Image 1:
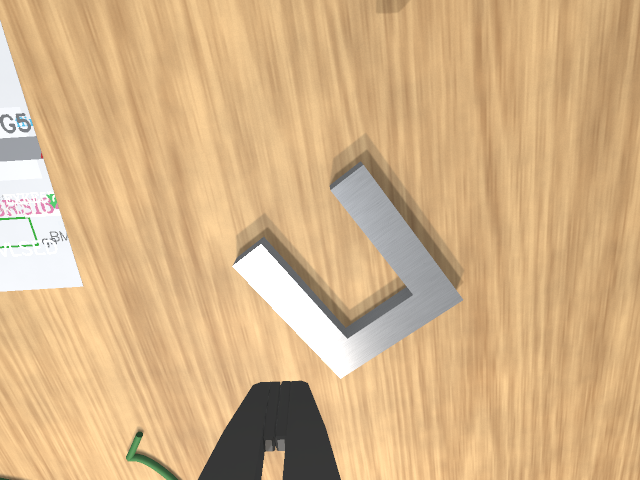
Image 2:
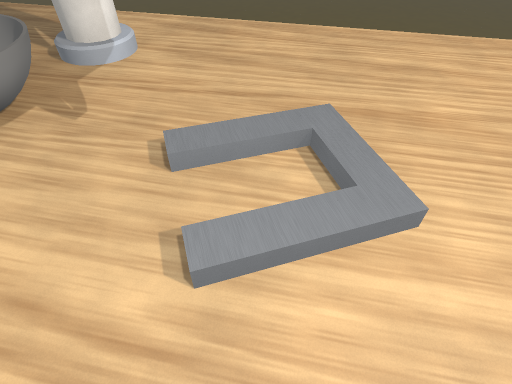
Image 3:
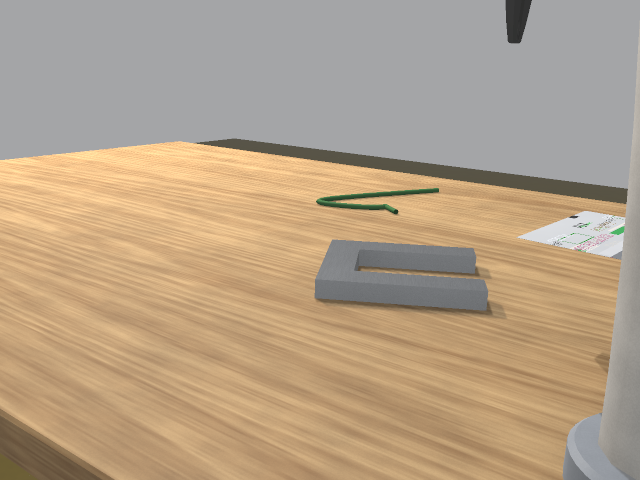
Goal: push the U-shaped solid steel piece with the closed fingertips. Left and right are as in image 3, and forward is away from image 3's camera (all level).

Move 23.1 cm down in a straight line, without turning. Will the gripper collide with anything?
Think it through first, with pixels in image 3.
Path of the gripper's tip: (514, 43) to (486, 313)
Height above the table: 20.9 cm to -2.2 cm
After 21.0 cm, a finger hits the table at (488, 290).
Answer: Yes
